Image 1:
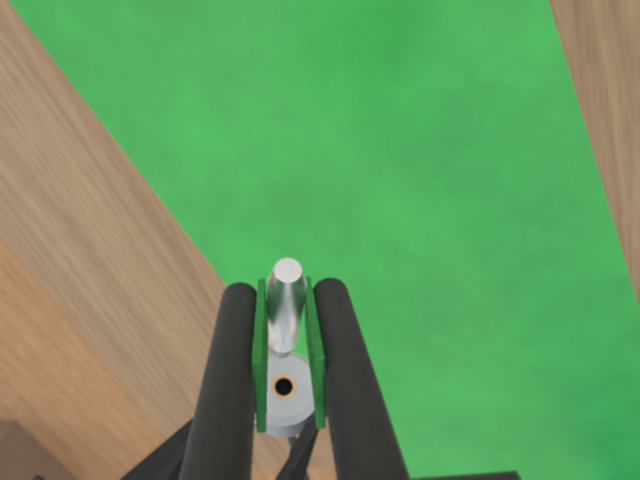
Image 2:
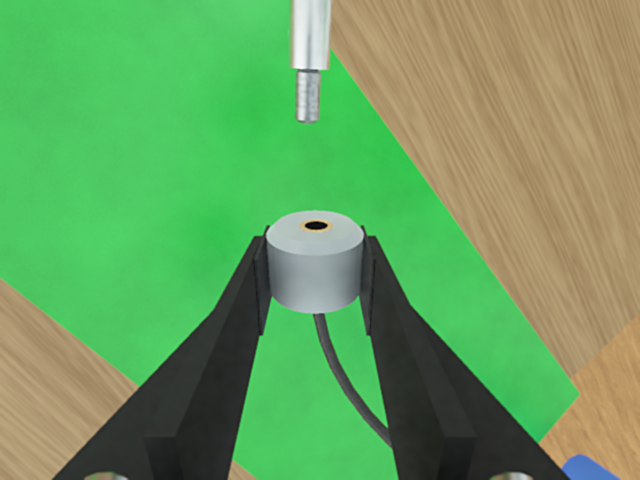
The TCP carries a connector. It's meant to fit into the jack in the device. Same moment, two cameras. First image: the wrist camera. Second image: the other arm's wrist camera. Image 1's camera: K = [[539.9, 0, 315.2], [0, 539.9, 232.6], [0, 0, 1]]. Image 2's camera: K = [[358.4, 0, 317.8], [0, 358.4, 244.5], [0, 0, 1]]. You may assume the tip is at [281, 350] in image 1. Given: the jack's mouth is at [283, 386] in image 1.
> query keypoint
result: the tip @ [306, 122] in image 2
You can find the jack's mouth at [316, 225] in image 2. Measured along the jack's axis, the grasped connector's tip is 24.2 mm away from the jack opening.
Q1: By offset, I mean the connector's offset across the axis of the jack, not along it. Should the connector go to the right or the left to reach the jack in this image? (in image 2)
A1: The right
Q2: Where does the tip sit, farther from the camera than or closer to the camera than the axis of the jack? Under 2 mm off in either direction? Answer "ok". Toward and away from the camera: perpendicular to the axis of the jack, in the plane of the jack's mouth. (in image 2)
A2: Farther
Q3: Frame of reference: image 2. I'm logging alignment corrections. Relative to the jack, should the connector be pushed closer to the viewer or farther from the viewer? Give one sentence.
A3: It should be pushed closer to the viewer.
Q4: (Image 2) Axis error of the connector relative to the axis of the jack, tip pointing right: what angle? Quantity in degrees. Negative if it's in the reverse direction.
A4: -3
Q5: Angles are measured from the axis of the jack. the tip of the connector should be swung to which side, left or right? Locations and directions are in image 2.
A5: right
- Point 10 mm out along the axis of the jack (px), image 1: [283, 376]
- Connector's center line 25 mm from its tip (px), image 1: [284, 316]
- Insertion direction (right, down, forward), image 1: [-0.04, 0.54, 0.84]
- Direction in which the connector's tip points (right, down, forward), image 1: [-0.08, 0.51, 0.85]
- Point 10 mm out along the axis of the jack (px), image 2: [316, 186]
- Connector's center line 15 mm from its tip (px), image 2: [309, 46]
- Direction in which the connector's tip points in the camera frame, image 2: [-0.05, 0.89, 0.45]
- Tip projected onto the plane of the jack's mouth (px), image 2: [308, 221]
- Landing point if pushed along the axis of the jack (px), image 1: [282, 377]
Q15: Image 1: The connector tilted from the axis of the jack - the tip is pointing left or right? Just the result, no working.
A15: Left
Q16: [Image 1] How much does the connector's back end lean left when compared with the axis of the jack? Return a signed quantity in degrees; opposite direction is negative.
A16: -2
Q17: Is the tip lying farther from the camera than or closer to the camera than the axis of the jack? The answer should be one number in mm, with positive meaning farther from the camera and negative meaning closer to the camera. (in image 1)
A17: 3
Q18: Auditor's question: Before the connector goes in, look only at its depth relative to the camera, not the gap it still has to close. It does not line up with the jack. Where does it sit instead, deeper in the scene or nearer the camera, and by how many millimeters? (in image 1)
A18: Deeper in the scene, 3 mm
